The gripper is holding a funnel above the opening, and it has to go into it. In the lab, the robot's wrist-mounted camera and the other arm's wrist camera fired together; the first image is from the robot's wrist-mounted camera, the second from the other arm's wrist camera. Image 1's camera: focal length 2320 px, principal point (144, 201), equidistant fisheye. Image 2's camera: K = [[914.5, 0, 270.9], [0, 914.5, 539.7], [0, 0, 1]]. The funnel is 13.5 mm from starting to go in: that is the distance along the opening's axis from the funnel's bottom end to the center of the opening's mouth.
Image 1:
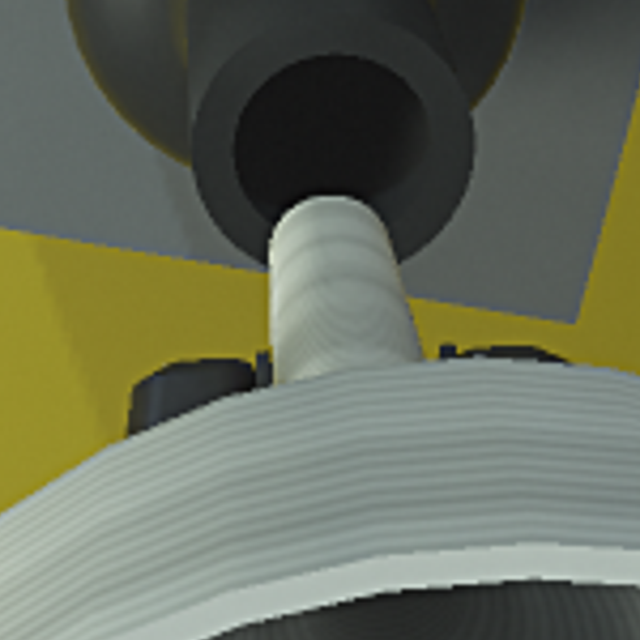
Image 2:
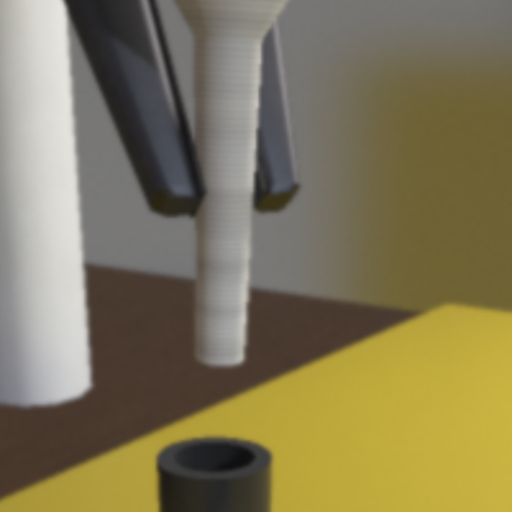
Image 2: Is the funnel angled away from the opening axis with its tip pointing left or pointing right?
Left
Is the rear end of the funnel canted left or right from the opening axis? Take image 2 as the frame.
Right
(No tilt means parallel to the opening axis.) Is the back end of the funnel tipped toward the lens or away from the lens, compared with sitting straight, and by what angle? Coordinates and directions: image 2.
Toward the lens, 3°
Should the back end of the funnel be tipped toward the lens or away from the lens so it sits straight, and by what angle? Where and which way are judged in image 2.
Away from the lens, 3°
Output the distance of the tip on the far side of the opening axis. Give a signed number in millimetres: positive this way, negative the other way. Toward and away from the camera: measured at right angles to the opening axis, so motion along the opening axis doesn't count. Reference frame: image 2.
1
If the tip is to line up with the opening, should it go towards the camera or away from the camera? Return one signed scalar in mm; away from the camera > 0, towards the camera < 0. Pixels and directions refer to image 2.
-1
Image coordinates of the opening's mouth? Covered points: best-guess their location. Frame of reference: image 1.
(333, 149)
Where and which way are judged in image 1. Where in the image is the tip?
(330, 253)
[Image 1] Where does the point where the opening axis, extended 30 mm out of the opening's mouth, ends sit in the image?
(381, 387)
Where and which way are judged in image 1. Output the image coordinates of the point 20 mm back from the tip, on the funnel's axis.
(355, 411)
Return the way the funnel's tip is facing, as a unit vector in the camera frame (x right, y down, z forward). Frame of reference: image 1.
[0.02, -0.31, 0.95]
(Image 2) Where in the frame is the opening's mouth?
(214, 456)
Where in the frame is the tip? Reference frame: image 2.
(219, 357)
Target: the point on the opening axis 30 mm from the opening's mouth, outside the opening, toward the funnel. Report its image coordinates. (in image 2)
(211, 226)
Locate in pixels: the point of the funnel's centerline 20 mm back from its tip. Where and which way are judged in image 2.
(223, 196)
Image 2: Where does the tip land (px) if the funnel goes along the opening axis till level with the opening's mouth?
(220, 454)
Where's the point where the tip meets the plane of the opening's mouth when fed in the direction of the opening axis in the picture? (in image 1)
(313, 159)
